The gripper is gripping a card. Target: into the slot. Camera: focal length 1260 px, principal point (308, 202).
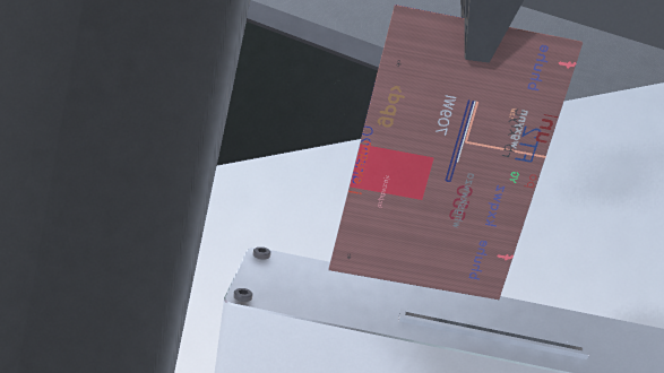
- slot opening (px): (493, 331)
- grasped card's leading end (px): (414, 284)
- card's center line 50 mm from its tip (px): (456, 139)
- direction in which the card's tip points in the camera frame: [-0.20, 0.87, 0.45]
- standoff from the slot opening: 10.1 mm
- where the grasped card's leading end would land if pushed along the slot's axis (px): (408, 313)
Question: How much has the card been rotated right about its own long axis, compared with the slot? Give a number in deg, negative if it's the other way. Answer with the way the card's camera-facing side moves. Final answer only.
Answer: 10
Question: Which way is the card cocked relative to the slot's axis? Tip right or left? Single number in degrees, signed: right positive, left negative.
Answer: -4
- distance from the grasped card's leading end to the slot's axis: 26.7 mm
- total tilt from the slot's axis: 4 degrees
